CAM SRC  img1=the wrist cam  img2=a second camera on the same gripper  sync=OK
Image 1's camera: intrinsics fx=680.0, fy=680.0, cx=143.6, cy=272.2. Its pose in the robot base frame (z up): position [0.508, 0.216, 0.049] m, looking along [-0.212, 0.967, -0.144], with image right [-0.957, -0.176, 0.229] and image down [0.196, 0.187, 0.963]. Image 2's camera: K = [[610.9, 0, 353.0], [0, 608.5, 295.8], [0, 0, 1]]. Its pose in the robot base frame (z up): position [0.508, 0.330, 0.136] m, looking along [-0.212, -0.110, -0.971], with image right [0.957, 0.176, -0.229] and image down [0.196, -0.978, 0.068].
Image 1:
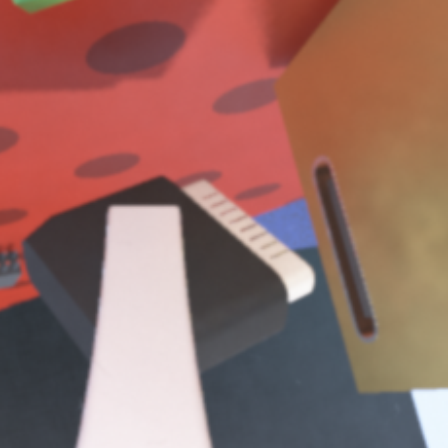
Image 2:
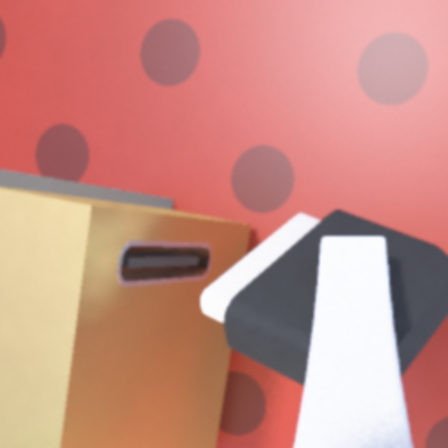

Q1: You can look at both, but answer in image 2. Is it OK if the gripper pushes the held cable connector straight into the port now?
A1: Not yet. Tilt the held cable connector's back end 11 deg up in the image and 12 deg farther from the camera, pivoting on its leading end. Turn it 38 deg clockwise, as seen from its back end. Shift the held cable connector 3.5 mm down in the image and 5.8 mm closer to the camera. Then guide it straight in.

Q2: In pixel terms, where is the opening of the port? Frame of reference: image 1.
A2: (343, 248)

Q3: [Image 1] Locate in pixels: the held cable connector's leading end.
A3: (252, 232)

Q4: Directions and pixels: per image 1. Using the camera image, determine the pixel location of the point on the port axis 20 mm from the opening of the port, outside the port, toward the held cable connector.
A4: (230, 272)

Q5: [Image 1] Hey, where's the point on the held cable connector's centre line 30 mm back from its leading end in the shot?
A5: (94, 301)

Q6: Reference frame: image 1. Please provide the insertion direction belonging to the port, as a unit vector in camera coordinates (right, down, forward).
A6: [0.96, -0.20, 0.21]

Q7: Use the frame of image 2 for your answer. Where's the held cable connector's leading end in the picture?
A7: (256, 260)

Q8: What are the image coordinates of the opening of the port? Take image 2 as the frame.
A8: (171, 262)

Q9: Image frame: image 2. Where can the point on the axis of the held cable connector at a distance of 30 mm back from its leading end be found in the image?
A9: (398, 321)

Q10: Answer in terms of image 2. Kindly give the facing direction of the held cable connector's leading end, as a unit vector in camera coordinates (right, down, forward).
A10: [-0.84, -0.37, 0.40]

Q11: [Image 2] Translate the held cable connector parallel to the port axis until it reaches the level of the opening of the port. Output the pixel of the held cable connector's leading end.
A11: (190, 246)

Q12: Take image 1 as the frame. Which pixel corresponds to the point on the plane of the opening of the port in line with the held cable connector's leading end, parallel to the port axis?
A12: (325, 217)
